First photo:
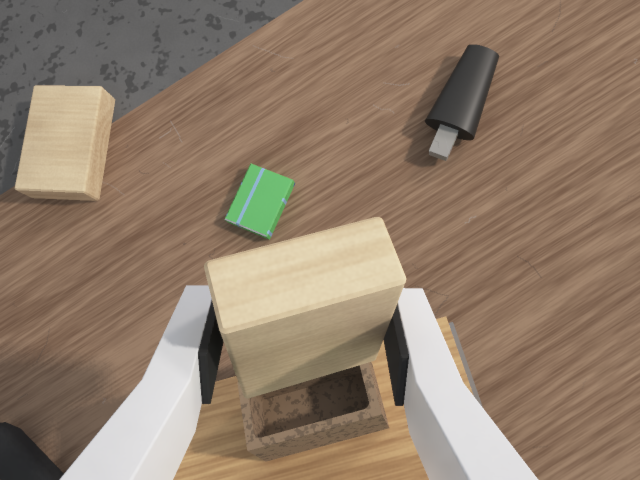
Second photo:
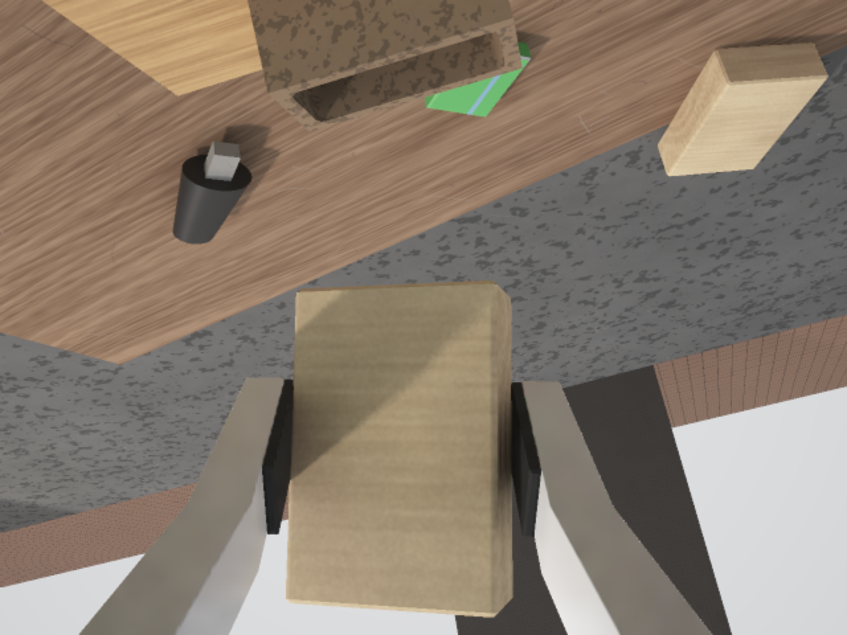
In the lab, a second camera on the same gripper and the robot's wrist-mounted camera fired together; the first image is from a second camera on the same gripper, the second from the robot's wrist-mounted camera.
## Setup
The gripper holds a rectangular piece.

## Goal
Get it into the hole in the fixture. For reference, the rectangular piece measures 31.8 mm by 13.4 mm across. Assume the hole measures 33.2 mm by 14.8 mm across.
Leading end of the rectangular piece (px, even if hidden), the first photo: x=303, y=352
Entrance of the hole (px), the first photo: x=306, y=397
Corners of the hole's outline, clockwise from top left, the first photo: x=246, y=388, x=357, y=356, x=370, y=407, x=254, y=439
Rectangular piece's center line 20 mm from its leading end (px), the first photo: x=304, y=324
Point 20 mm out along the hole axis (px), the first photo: x=288, y=377
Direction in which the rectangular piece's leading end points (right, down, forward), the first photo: [-0.03, 0.45, 0.89]
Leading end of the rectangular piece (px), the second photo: x=404, y=291
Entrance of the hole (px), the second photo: x=401, y=80
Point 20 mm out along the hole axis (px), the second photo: x=429, y=199
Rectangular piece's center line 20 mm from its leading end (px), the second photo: x=402, y=419
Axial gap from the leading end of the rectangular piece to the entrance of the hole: 33.3 mm
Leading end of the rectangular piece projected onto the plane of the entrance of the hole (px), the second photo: x=358, y=93
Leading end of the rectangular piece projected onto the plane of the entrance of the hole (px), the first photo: x=331, y=390
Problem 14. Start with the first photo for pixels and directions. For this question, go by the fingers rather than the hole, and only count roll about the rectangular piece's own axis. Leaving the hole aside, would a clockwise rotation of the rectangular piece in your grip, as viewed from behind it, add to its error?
No
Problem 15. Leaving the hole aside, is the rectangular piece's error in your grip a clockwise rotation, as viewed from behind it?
No
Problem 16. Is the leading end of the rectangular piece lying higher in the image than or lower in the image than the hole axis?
Higher
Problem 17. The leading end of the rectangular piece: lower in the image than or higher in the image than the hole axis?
Higher
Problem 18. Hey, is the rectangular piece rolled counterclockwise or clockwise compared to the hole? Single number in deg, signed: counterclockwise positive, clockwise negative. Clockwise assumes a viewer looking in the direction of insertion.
5
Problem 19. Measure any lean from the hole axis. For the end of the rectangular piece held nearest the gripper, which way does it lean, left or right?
right
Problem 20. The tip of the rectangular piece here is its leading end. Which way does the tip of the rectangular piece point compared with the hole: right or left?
Left
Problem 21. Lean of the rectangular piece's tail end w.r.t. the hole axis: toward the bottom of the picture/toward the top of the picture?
Down
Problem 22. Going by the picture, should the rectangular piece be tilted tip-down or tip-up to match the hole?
tip-down
